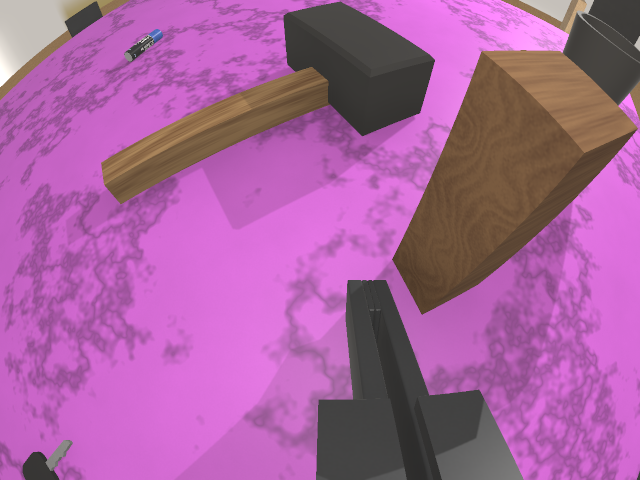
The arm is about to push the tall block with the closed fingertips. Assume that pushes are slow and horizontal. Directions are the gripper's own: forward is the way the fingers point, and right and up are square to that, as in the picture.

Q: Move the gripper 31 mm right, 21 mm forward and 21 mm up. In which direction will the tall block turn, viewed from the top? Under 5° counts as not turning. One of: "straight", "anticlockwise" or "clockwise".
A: clockwise

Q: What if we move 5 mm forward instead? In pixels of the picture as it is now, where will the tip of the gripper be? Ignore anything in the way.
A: (364, 295)

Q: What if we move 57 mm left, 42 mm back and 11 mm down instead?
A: (216, 377)
